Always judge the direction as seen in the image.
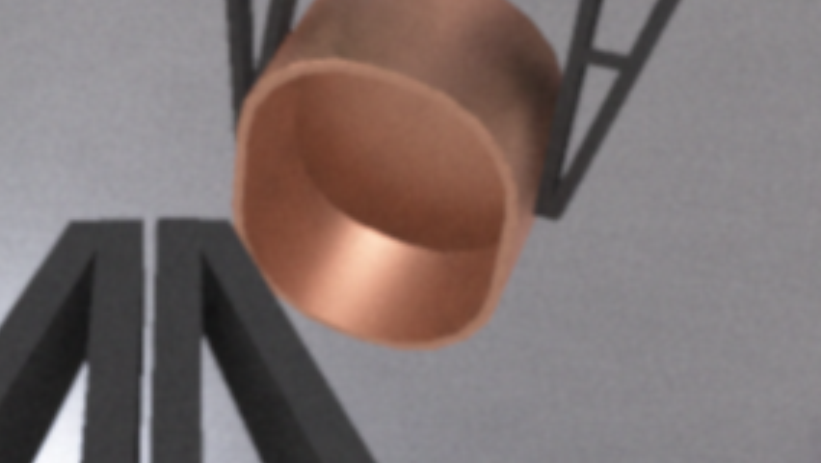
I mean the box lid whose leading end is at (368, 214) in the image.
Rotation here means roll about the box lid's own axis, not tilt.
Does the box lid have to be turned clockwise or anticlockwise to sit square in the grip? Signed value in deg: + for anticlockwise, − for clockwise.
5

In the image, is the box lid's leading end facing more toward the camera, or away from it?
Toward
